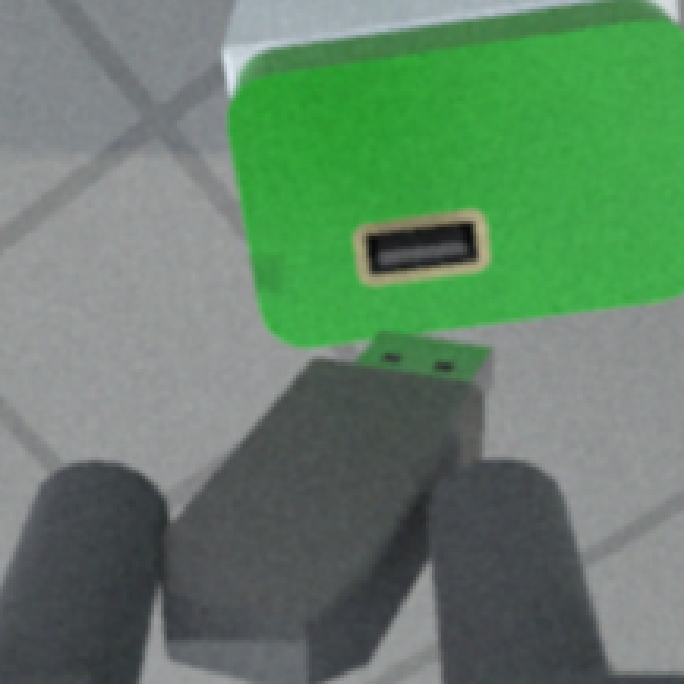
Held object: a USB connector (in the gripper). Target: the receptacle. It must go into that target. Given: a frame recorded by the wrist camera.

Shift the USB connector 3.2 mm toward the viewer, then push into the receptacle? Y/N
No. Swing the USB connector's tail end 21.5 degrees to the right, pivoting on its tip. Twist it 7.8 degrees anticlockwise, as seen from its tail end. Then make that move, and push it straight in.
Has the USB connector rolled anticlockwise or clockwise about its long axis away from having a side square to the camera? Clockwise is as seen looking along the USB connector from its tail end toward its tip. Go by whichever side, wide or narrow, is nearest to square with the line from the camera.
Anticlockwise
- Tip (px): [436, 357]
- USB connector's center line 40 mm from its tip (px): [278, 579]
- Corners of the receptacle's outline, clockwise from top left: [362, 234], [475, 218], [479, 261], [369, 276]
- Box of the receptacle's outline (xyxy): [362, 218, 479, 276]
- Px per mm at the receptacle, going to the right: 8.9
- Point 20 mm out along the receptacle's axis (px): [430, 316]
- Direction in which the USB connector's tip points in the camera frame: [0.37, -0.46, 0.80]
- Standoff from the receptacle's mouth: 22.9 mm
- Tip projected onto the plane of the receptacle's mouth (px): [425, 274]
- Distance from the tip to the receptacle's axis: 3.2 mm
